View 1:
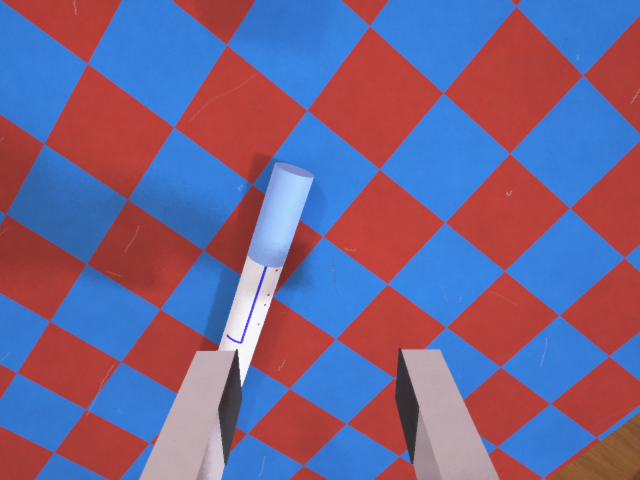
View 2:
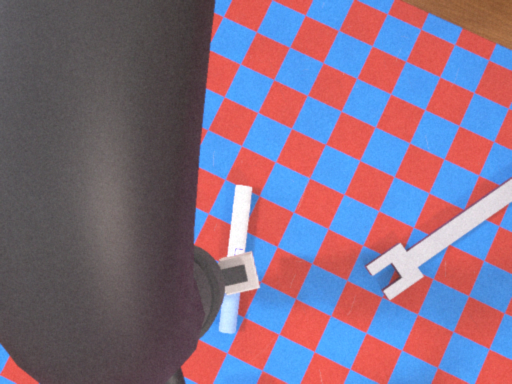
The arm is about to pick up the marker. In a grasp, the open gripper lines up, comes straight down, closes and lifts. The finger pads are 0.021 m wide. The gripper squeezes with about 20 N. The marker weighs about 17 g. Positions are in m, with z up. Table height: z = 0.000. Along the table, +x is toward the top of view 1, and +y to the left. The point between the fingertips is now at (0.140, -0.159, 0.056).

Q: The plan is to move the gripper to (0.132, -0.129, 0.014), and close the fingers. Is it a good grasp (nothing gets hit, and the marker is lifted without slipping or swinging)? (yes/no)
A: no

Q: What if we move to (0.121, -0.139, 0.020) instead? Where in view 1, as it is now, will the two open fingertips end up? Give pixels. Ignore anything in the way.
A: (211, 357) and (333, 356)

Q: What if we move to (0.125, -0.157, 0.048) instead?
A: (240, 393) and (383, 392)

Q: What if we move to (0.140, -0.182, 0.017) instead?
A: (309, 313) and (433, 313)

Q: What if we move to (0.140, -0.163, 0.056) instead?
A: (250, 374) and (407, 373)

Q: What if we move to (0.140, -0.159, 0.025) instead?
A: (253, 324) and (383, 323)

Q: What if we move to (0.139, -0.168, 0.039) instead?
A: (271, 347) and (411, 346)
